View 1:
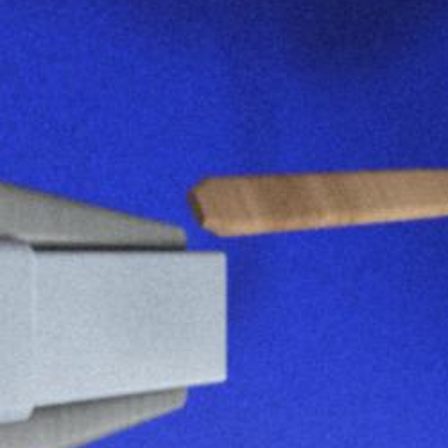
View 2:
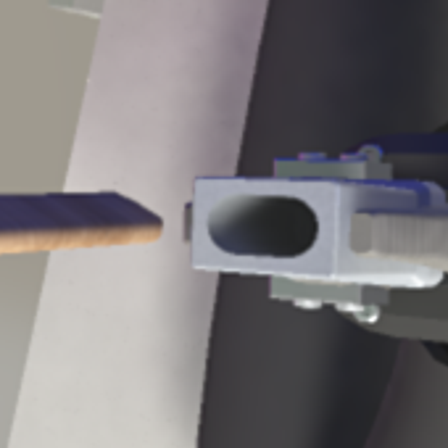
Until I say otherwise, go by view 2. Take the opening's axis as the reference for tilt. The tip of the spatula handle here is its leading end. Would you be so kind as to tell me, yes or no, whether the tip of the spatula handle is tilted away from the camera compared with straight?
No
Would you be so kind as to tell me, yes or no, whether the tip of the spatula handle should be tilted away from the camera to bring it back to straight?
Yes
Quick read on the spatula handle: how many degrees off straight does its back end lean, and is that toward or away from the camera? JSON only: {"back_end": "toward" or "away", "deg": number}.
{"back_end": "away", "deg": 4}
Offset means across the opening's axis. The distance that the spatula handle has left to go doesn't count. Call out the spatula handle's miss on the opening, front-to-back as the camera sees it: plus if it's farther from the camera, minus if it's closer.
+17.3 mm
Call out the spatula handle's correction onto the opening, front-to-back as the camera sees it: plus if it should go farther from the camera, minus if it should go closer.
-17.3 mm
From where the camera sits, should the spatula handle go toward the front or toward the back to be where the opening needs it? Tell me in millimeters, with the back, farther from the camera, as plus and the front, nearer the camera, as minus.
-17.3 mm
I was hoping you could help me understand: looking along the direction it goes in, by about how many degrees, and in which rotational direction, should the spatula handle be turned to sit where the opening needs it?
29° counterclockwise
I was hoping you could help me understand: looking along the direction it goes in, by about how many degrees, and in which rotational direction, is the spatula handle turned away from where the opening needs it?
29° clockwise
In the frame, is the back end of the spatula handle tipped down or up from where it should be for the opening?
down
